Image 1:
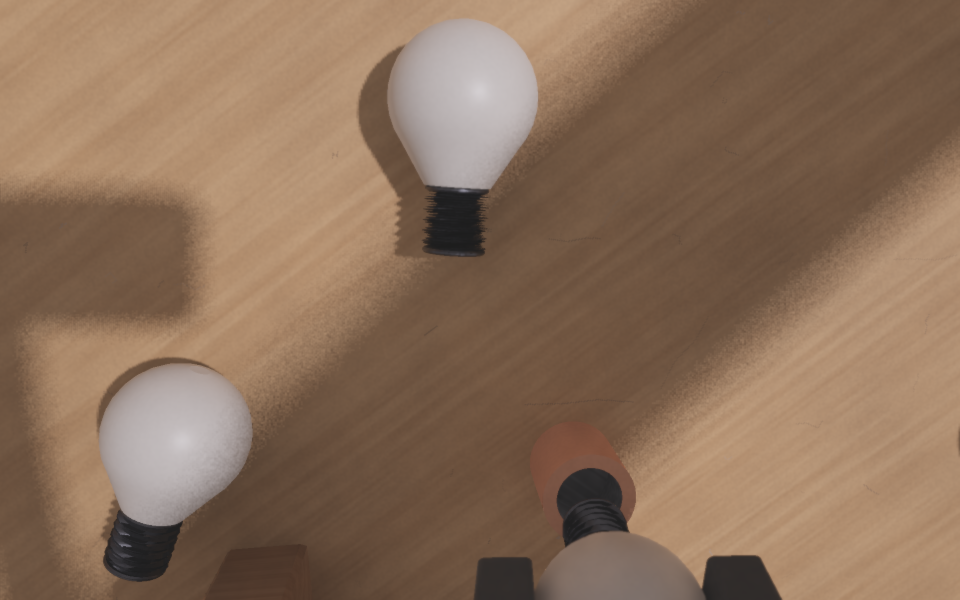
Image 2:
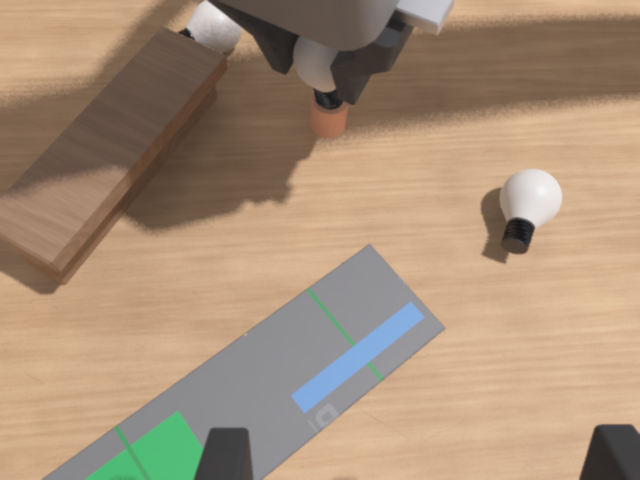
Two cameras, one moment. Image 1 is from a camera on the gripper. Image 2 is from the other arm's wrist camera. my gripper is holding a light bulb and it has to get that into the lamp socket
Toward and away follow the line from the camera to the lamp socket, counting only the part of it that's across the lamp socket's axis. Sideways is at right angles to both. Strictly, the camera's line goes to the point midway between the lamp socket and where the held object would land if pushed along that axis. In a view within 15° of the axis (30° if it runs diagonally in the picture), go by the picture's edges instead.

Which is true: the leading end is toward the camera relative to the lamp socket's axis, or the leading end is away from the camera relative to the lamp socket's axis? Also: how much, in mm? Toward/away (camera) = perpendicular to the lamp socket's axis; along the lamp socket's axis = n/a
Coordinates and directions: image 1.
away, 2.9 mm
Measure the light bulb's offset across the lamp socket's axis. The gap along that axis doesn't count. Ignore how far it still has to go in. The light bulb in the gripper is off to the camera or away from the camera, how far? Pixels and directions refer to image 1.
Away from the camera, 2.9 mm.
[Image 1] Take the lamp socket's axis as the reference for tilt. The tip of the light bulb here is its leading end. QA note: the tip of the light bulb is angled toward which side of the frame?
Right
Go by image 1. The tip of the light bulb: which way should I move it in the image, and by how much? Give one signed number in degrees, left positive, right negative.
6°
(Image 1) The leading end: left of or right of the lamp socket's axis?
left
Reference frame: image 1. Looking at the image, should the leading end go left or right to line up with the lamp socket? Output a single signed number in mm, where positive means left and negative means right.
-1.4
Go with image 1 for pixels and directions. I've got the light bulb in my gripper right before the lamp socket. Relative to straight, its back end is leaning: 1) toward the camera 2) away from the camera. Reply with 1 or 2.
2
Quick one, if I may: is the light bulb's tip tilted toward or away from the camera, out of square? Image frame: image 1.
Toward
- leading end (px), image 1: (593, 525)
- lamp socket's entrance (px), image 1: (589, 499)
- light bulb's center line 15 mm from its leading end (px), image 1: (606, 574)
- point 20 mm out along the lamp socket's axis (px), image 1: (614, 552)
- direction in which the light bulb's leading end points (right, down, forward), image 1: [0.00, -0.25, 0.97]
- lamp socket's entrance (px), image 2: (330, 99)
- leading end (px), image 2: (327, 98)
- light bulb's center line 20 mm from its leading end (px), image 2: (325, 68)
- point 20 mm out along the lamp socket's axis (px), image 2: (333, 69)
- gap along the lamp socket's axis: 4.1 mm
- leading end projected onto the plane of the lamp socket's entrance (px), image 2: (326, 103)
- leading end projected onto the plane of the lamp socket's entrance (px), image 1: (589, 515)
